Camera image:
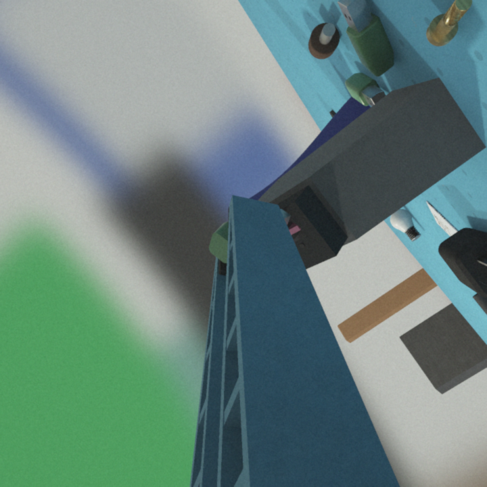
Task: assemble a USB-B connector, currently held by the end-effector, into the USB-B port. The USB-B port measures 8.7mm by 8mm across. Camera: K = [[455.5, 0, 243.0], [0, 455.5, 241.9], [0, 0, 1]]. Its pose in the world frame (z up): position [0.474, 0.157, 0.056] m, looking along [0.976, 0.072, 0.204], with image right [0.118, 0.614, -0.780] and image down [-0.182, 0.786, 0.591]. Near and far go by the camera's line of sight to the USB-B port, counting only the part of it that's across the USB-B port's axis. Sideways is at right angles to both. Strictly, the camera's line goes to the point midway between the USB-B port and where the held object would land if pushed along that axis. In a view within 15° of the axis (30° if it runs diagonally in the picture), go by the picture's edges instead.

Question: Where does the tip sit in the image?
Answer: [280, 218]
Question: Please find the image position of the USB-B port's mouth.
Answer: [292, 232]
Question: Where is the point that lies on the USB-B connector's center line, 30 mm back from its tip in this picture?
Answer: [229, 243]
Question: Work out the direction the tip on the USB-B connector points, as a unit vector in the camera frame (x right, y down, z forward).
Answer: [0.62, -0.31, 0.72]
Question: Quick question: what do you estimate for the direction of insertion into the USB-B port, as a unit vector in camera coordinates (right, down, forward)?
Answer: [0.48, -0.53, 0.69]
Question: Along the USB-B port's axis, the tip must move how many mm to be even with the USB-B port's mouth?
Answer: 2.2 mm
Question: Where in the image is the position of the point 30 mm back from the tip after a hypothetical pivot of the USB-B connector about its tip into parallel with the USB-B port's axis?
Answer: [241, 263]
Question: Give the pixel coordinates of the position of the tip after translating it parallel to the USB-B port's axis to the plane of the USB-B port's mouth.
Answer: [282, 215]
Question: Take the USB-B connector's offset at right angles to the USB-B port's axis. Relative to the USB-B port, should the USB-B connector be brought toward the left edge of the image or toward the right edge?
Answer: It should be brought toward the right edge.
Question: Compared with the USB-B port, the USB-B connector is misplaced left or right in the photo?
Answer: Left
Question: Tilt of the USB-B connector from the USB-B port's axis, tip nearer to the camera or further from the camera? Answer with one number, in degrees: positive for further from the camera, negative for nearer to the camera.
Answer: 5
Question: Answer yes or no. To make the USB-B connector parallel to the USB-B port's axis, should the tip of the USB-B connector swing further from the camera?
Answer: No
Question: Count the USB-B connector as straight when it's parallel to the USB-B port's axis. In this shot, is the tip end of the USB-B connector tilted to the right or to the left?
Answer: It's tilted to the right.
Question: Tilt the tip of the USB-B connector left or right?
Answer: Left
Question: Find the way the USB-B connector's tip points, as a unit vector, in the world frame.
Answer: [0.83, 0.19, -0.52]
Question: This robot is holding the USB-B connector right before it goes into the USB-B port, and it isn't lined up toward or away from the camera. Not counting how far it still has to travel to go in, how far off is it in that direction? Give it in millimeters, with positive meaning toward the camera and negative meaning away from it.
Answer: +3.4 mm
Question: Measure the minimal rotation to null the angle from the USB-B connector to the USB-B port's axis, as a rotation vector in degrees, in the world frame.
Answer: [-8, 1, -13]
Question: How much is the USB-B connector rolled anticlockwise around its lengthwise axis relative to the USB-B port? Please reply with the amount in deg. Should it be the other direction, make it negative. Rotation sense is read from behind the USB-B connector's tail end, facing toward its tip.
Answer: 33
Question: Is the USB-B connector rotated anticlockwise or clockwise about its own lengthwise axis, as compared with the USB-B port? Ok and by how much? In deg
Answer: Anticlockwise, 33°
